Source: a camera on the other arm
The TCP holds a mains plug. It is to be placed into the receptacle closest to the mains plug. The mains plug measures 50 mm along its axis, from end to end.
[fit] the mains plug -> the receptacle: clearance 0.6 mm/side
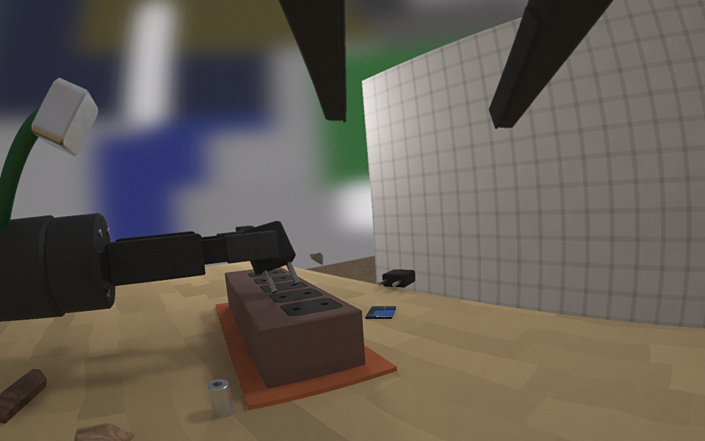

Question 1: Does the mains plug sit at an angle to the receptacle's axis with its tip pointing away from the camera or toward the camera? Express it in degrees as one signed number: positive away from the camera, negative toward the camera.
-24
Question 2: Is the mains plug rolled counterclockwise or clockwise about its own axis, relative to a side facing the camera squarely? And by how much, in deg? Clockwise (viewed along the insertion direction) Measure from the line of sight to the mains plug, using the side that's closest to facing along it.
counterclockwise, 19 deg
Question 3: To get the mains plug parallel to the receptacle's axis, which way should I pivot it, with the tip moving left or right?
left
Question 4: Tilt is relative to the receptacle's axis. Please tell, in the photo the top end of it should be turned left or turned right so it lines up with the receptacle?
right
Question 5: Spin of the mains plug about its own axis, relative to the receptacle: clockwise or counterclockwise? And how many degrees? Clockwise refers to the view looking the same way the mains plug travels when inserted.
counterclockwise, 5 deg
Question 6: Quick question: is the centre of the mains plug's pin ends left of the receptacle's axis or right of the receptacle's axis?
left
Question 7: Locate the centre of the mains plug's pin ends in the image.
(286, 288)
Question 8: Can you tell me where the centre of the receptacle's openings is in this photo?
(295, 295)
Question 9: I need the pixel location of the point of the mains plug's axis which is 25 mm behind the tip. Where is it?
(272, 257)
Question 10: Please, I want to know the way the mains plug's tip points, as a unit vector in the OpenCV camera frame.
[0.45, 0.85, -0.27]
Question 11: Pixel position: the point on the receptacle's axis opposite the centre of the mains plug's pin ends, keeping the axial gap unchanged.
(294, 287)
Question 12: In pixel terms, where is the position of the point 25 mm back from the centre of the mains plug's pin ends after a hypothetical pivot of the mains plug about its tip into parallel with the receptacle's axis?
(283, 254)
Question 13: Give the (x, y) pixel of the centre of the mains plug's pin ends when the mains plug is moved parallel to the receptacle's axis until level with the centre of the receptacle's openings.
(287, 295)
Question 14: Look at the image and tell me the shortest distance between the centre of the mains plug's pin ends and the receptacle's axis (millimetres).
5.8 mm
